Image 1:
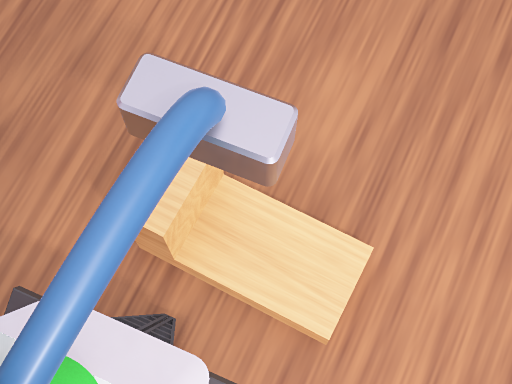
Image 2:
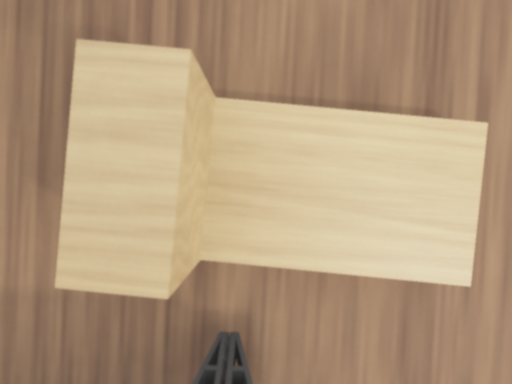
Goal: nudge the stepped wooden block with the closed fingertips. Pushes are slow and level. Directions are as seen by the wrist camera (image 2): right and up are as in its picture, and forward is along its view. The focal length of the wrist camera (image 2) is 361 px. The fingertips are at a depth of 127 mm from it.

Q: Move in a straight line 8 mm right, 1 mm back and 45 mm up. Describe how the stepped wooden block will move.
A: It slides along with almost no turn.

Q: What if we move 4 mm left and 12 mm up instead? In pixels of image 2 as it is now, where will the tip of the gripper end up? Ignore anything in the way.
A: (217, 306)

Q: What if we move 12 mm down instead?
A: (229, 375)

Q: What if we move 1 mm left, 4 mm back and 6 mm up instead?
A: (225, 328)
